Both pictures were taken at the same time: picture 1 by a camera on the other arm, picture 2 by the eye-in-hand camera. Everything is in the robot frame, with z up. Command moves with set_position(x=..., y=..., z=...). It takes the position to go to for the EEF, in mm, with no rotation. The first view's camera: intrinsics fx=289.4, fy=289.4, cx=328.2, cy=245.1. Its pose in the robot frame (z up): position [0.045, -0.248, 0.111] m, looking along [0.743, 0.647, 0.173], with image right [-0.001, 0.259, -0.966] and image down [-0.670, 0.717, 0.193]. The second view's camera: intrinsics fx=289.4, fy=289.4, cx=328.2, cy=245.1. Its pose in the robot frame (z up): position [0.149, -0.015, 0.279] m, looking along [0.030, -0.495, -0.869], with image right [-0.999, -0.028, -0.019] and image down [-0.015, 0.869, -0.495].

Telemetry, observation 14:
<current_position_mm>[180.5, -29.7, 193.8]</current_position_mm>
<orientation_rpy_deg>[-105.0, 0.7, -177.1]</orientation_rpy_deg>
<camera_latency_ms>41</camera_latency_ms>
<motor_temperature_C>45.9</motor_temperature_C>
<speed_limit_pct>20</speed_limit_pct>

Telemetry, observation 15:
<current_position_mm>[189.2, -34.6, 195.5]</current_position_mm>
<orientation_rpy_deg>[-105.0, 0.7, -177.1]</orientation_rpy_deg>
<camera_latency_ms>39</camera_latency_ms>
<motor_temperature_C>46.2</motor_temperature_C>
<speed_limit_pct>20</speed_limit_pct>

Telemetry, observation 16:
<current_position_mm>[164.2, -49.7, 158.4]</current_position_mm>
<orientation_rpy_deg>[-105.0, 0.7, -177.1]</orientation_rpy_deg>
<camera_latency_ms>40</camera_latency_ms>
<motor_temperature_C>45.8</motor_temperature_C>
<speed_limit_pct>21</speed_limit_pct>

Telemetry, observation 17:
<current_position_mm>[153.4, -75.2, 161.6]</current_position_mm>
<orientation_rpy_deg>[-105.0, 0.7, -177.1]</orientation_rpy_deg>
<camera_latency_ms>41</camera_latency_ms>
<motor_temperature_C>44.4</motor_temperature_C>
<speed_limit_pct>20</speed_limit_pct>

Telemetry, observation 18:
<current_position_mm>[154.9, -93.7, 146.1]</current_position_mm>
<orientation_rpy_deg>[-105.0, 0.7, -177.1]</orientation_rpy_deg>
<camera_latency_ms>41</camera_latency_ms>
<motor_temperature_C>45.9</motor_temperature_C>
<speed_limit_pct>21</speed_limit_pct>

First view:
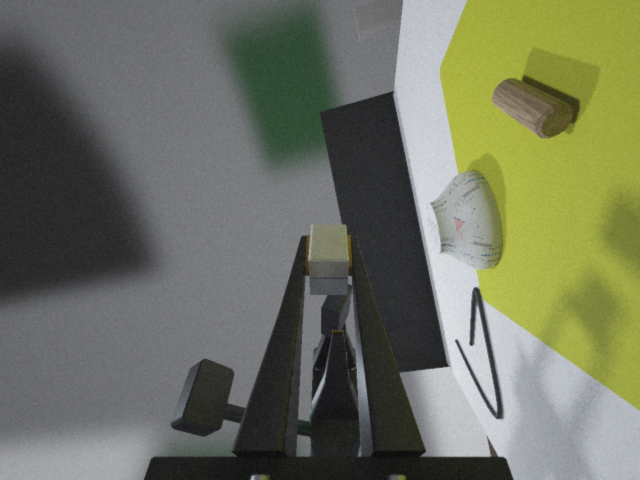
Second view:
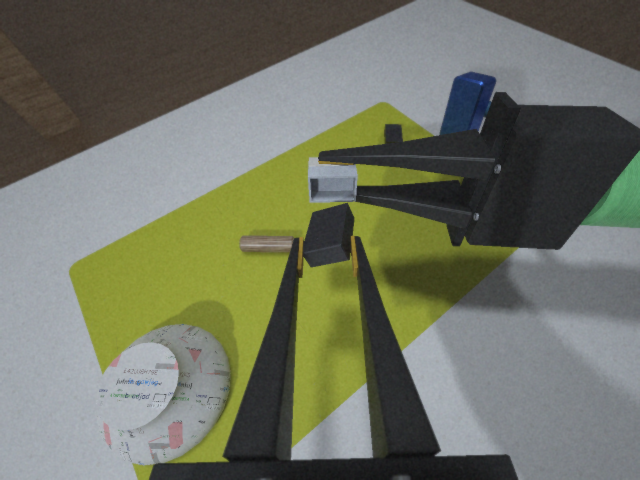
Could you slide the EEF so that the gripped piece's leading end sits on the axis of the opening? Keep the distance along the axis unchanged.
set_position(x=154.9, y=-95.0, z=151.1)

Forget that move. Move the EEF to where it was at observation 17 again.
set_position(x=153.4, y=-75.2, z=161.6)
